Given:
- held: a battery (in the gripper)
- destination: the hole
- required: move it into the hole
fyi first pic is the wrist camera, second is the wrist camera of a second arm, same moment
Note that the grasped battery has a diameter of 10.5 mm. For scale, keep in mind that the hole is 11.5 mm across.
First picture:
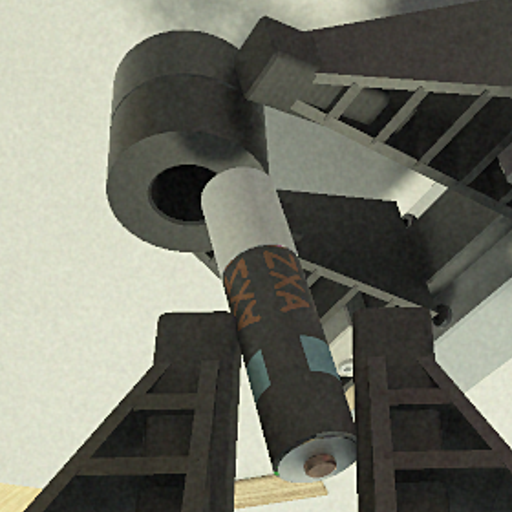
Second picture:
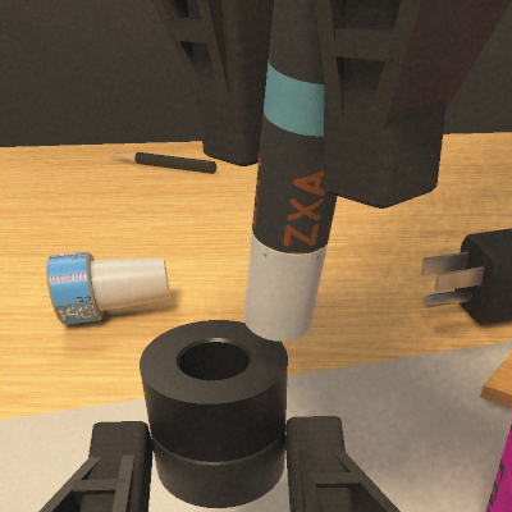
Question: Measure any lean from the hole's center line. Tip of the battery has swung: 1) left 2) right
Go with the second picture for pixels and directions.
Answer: 1

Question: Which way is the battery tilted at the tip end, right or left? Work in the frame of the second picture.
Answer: Left

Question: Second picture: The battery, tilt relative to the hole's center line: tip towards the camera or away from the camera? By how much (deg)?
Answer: away, 8°

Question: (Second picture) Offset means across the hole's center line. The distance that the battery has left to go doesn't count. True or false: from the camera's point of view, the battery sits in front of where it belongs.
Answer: True

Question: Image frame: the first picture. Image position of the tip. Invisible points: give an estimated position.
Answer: [237, 195]

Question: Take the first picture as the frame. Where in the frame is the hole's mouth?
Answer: [189, 196]

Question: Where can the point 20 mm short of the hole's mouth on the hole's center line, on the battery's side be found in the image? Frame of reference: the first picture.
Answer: [190, 298]

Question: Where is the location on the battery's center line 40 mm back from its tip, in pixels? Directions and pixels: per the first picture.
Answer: [309, 431]

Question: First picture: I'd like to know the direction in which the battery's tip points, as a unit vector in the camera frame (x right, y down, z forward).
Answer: [-0.26, -0.81, 0.53]

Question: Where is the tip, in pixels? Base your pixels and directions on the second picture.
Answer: [277, 320]

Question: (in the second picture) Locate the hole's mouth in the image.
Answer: [214, 358]

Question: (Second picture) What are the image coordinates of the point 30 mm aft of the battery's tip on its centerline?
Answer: [308, 115]

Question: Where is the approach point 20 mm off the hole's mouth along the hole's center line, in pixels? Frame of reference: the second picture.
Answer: [206, 240]

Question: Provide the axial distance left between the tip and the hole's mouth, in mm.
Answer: 8.0 mm

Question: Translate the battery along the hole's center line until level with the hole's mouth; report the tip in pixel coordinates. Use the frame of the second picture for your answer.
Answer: [276, 364]

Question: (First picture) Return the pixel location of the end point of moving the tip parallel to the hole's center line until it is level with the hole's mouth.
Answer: [236, 155]

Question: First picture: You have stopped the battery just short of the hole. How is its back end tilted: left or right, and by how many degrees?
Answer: Right, 10°

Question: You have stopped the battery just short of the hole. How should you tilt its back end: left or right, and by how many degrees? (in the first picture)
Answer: Left, 10°

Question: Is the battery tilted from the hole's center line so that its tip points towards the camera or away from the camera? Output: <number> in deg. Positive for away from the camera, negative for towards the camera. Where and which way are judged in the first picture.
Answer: 1
